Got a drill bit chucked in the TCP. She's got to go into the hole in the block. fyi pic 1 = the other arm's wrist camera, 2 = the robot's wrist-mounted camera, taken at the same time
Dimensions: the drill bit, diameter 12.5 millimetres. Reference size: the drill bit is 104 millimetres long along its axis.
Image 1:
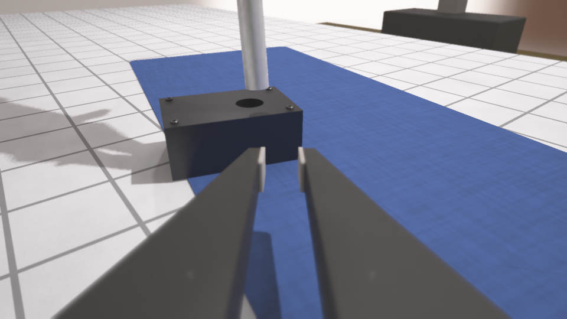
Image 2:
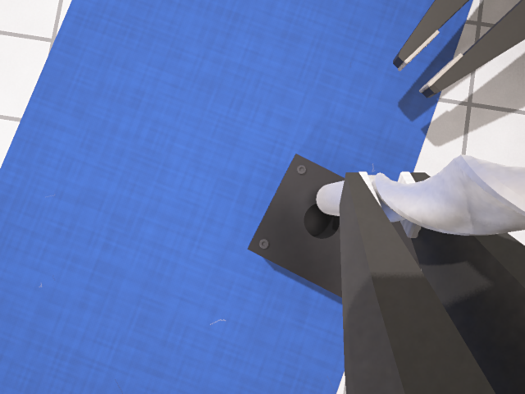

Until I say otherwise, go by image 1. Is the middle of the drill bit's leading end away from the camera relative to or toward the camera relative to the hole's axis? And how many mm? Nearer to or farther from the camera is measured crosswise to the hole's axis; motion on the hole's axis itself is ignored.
toward, 7.9 mm

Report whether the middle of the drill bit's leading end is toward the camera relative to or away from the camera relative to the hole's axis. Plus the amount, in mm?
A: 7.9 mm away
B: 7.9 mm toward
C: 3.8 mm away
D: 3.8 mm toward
B

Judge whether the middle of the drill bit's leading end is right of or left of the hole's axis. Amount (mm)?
right, 4.5 mm

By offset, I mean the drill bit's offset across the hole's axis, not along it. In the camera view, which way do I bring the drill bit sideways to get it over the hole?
To the left

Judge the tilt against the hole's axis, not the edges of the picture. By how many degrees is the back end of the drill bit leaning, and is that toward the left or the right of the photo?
3°, toward the left.
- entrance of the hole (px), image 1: [249, 102]
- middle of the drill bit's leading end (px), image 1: [257, 89]
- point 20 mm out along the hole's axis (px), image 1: [247, 67]
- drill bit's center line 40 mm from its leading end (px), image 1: [250, 7]
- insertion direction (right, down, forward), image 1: [0.00, 0.88, 0.47]
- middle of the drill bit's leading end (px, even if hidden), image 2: [330, 199]
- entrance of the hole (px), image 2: [321, 220]
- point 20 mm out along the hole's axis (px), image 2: [331, 221]
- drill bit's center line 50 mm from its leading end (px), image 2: [378, 197]
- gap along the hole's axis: 10.1 mm
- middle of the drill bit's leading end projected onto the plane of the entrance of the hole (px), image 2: [325, 200]
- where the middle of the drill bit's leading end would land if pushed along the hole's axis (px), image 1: [258, 107]
